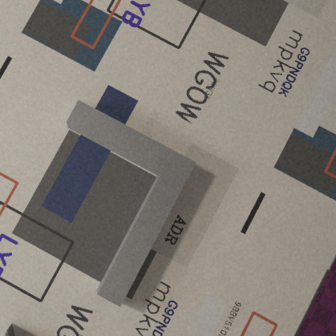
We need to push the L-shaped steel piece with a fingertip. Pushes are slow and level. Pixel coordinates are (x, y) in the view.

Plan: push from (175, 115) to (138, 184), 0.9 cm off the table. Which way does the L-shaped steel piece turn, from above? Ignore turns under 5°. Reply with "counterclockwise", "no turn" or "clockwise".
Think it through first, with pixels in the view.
In the view, it goes mostly down.
The center of mass is at (134, 191).
The push's line passes through the center of mass.
Pushing down, through the center of mass, slides it with almost no turn.
Answer: no turn
